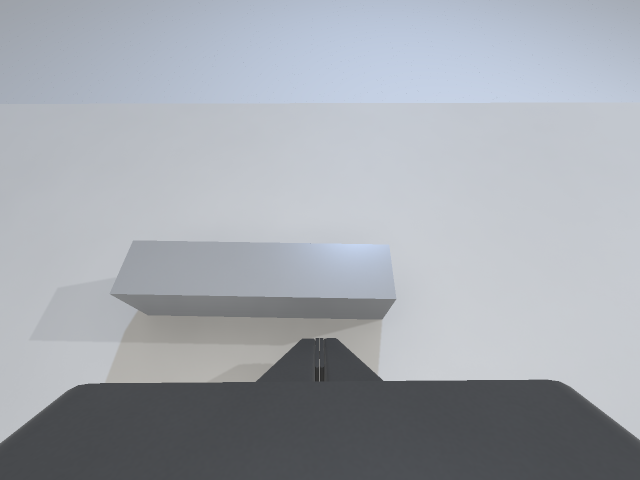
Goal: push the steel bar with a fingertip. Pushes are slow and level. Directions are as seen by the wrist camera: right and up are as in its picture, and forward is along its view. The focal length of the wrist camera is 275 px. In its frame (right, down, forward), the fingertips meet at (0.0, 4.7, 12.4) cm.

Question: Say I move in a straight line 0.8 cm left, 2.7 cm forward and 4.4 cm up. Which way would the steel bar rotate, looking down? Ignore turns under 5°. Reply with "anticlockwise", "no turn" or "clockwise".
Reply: anticlockwise

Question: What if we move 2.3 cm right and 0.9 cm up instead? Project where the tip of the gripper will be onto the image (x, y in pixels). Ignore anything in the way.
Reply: (370, 326)

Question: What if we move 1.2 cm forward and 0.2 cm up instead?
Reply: (319, 331)

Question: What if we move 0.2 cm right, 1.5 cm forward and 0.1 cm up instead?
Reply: (324, 332)

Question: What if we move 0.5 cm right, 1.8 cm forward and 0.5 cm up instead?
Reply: (329, 322)

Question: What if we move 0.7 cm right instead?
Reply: (335, 345)

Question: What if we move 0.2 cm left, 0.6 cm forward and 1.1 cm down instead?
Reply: (315, 363)
